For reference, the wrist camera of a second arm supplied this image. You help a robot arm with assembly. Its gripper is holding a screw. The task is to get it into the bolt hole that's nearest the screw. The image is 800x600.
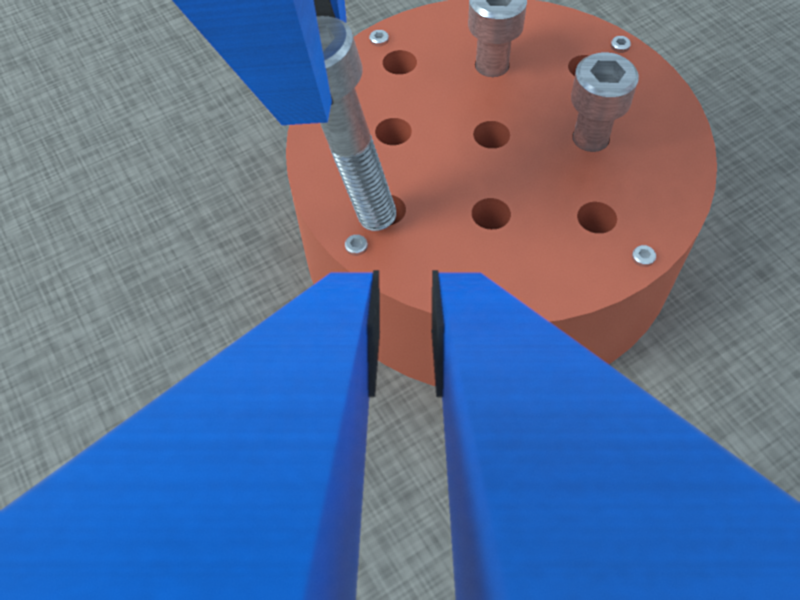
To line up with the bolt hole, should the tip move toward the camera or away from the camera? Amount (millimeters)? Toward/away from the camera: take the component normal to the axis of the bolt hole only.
4.3 mm away
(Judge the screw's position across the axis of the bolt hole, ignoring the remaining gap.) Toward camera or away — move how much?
4.3 mm away from the camera.
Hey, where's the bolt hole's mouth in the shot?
(386, 209)
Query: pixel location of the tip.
(377, 216)
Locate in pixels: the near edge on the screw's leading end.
(378, 231)
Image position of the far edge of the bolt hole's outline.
(385, 194)
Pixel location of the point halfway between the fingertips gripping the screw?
(317, 75)
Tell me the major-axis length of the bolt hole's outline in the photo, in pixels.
39
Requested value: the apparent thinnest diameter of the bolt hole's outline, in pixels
31
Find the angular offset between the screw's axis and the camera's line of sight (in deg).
39
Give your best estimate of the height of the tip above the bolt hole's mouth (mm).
2.8
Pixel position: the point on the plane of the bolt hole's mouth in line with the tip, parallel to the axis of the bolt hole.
(378, 221)
